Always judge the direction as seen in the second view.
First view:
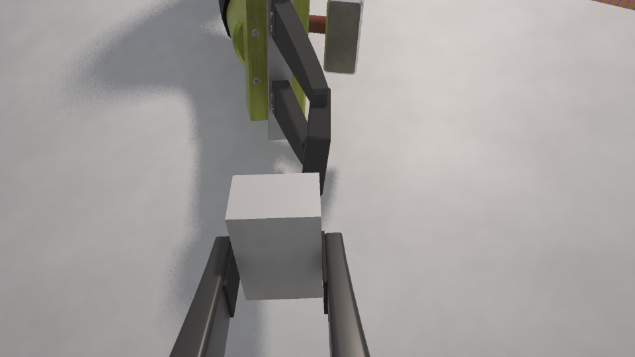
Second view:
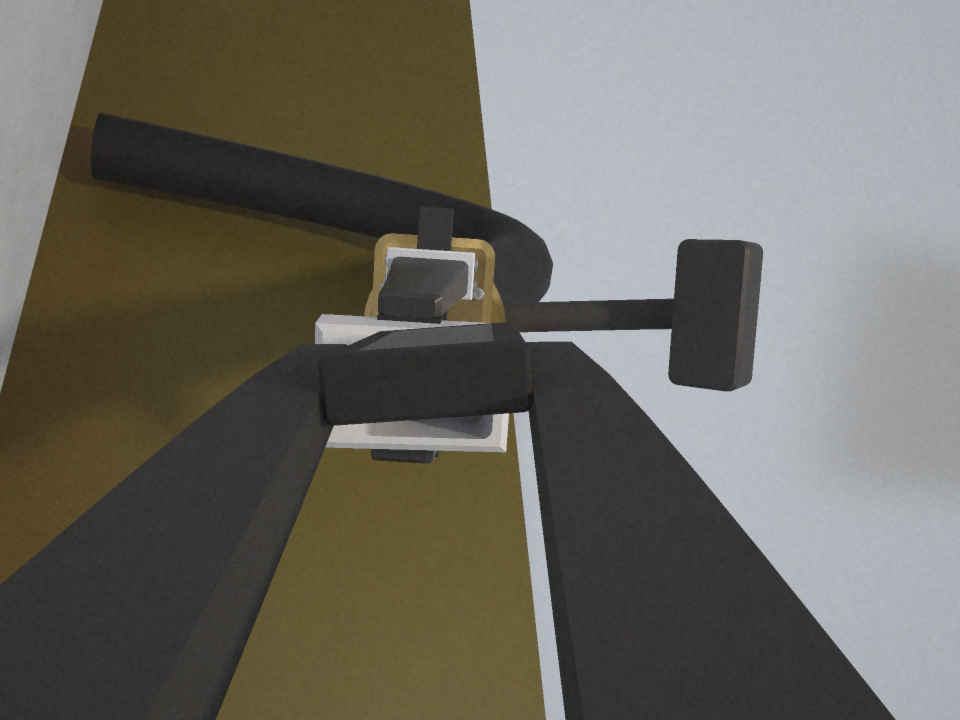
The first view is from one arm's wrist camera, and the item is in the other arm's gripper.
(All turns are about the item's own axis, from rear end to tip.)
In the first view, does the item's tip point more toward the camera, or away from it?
toward
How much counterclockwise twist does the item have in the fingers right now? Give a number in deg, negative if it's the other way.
3
